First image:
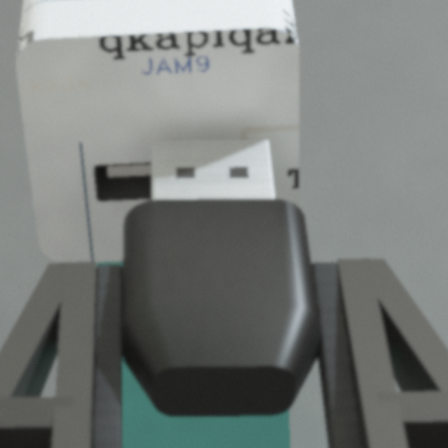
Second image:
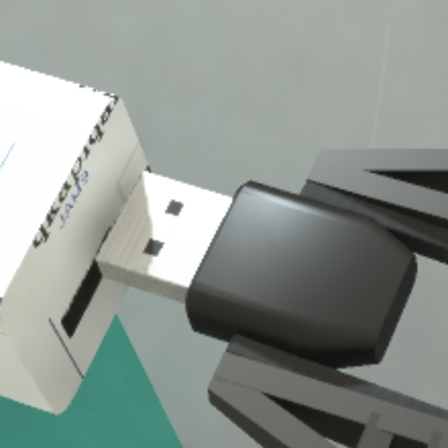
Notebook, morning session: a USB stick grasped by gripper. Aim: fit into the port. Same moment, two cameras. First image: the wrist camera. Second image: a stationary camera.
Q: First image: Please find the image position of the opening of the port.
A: (153, 180)
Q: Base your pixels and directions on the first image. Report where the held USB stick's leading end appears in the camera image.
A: (209, 156)
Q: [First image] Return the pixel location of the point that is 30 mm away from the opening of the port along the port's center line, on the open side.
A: (154, 387)
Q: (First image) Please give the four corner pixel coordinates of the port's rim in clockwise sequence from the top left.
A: (92, 164), (211, 159), (213, 196), (96, 202)
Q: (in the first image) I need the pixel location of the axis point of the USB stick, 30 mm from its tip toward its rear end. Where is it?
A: (222, 364)
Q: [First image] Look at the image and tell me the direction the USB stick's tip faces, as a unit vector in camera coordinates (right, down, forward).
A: [-0.01, -0.56, 0.83]
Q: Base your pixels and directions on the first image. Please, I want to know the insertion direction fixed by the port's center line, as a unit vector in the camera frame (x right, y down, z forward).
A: [-0.01, -0.56, 0.83]
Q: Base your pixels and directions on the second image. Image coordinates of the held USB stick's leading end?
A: (122, 223)
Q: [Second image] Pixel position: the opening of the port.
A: (90, 282)
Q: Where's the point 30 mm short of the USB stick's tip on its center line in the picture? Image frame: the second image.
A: (369, 300)
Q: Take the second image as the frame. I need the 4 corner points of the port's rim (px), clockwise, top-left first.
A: (110, 224), (119, 244), (70, 340), (59, 321)
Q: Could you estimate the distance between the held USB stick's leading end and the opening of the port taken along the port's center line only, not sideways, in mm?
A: 2.0 mm
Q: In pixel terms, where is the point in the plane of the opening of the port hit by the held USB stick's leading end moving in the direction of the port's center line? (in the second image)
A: (105, 218)
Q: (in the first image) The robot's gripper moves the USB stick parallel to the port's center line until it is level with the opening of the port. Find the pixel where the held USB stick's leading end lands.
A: (209, 144)
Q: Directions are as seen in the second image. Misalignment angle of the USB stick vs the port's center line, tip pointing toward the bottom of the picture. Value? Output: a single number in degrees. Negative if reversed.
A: 0
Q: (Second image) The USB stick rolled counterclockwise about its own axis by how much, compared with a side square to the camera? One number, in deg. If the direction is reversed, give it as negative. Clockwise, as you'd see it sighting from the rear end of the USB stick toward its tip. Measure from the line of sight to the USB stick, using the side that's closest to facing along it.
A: -25
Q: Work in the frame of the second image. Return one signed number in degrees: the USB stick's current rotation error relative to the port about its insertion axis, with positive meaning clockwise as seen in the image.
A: 3
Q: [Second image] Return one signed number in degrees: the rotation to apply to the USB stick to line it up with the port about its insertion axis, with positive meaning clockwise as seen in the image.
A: -3
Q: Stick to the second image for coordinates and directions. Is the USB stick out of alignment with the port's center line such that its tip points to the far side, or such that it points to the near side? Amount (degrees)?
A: 0°
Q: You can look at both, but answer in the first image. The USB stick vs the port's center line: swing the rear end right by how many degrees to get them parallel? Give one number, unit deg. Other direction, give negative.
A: 0
